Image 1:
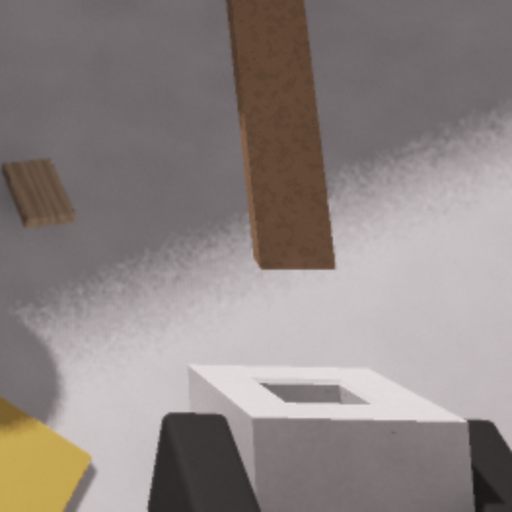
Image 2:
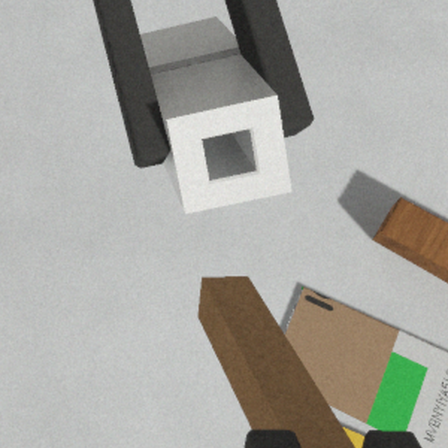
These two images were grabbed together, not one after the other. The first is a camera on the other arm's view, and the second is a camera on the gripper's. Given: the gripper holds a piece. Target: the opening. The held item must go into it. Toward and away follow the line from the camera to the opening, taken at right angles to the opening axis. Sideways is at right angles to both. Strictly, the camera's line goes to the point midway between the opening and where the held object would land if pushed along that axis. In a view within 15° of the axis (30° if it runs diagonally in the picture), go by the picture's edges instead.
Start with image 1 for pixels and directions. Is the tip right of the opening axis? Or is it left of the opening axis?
Left
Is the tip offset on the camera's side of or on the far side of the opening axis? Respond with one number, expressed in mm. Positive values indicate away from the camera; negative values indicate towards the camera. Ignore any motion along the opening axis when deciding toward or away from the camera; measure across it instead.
28.9
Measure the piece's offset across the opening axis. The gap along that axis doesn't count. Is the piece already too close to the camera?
No
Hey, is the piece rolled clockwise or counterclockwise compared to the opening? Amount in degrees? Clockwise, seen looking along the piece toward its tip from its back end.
Clockwise, 14°
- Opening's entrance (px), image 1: [314, 390]
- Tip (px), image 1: [293, 263]
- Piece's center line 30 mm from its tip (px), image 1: [270, 64]
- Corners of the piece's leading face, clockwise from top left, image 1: [253, 258], [324, 258], [336, 269], [260, 269]
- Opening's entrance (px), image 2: [230, 156]
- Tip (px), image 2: [222, 296]
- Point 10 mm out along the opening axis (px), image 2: [242, 176]
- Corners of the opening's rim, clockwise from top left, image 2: [202, 140], [250, 129], [257, 172], [210, 181]
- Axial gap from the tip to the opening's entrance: 11.3 mm
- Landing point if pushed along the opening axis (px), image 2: [210, 268]
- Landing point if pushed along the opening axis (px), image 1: [297, 342]
